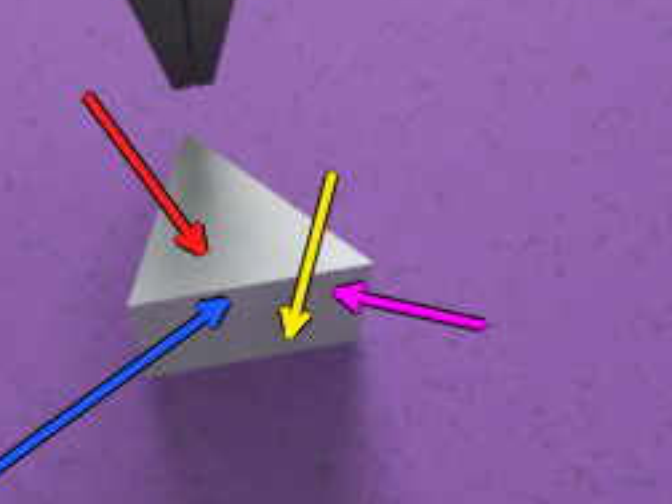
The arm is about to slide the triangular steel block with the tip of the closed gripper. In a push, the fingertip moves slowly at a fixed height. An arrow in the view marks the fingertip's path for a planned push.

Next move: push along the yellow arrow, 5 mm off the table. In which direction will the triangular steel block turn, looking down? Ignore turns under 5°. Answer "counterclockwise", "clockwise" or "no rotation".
clockwise
